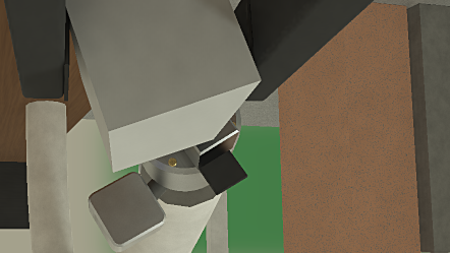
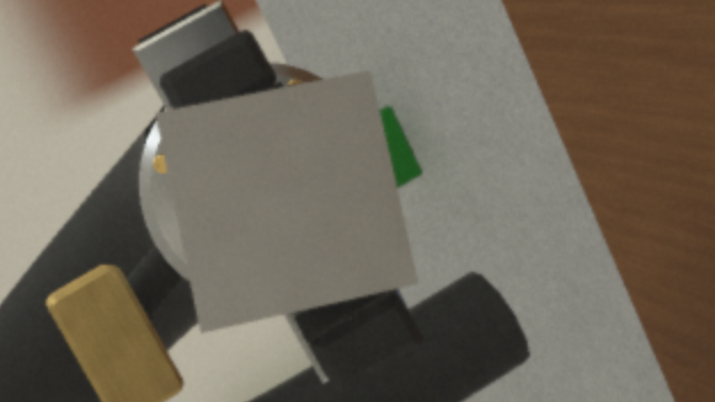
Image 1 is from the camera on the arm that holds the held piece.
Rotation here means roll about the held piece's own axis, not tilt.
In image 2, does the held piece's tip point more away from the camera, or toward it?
Toward
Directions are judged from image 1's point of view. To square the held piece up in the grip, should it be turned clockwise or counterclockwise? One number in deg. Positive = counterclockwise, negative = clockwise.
-18
